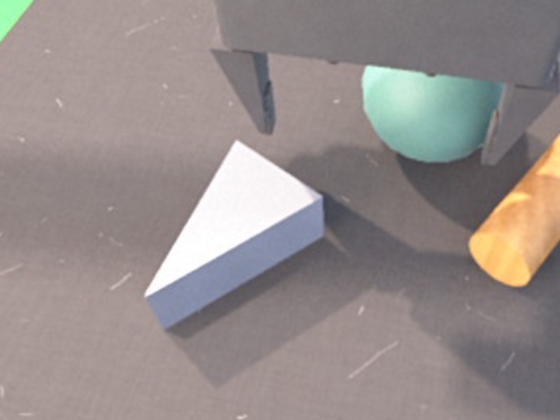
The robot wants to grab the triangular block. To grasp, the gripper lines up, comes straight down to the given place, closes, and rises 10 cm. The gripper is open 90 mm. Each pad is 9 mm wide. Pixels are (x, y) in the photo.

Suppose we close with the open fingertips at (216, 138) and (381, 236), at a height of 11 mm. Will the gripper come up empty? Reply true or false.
true
